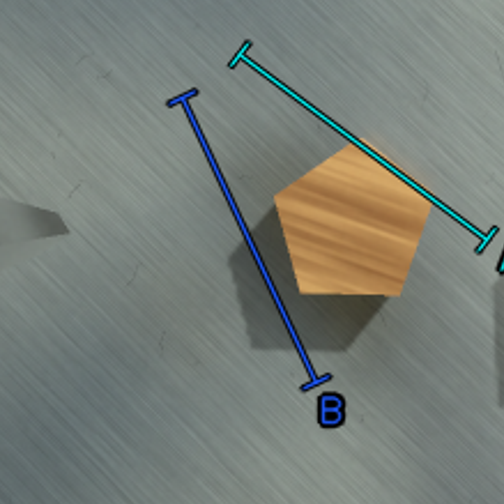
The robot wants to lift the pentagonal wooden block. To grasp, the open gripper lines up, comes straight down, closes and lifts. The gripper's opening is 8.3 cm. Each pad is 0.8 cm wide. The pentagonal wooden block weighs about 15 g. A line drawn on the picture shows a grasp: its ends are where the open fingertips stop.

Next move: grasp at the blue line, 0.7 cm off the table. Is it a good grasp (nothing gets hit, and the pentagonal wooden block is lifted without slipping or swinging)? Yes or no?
No
